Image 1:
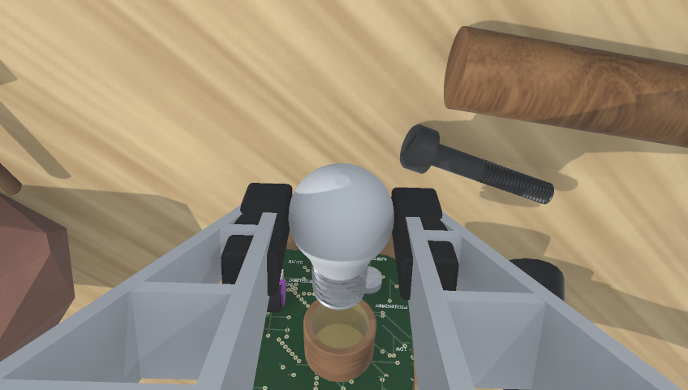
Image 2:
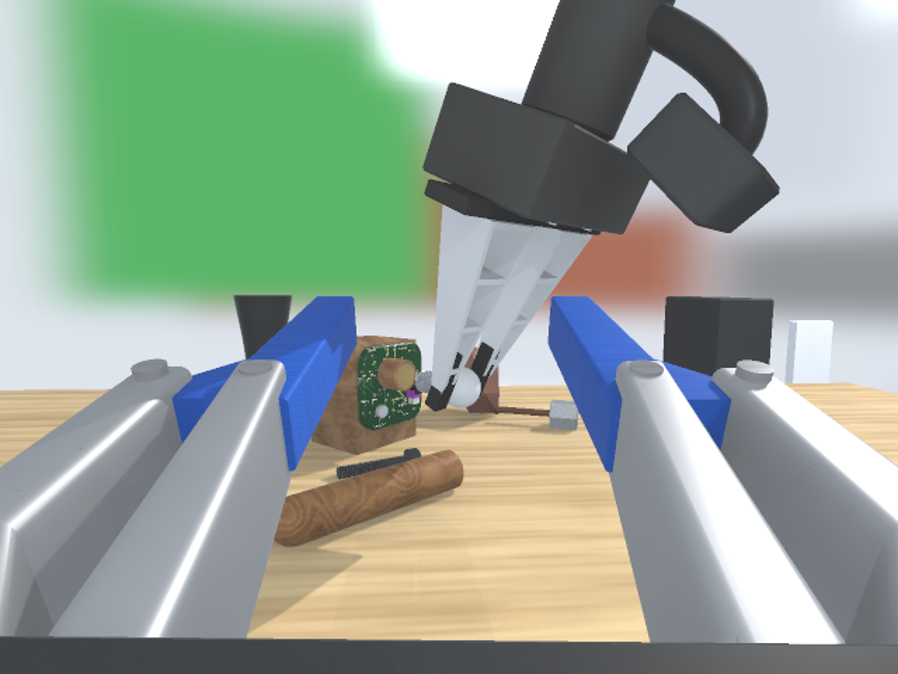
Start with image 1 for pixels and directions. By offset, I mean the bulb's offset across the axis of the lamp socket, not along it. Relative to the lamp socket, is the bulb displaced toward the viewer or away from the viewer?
Away from the viewer

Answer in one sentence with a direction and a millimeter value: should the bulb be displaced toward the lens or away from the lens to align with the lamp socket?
It should be displaced 2 mm toward the lens.
